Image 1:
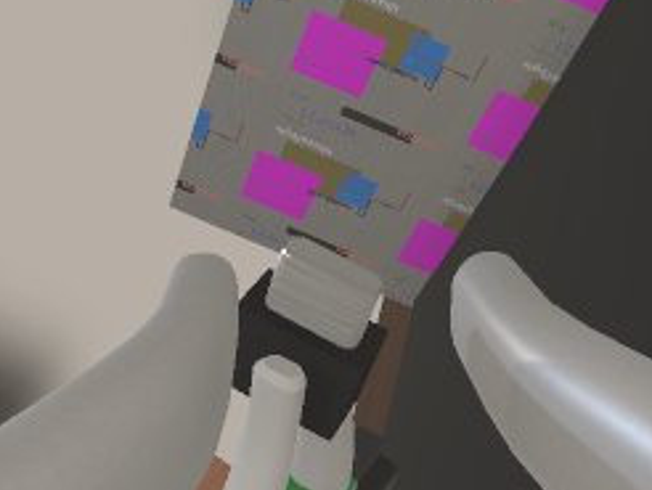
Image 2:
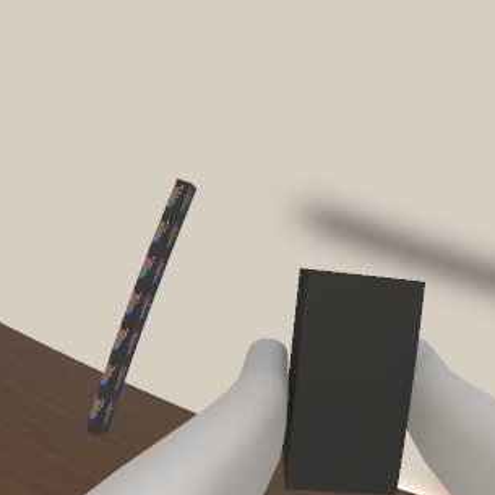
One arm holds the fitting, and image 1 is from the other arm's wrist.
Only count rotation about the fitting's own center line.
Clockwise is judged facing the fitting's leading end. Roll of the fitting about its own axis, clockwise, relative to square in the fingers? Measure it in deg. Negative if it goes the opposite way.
-6.0
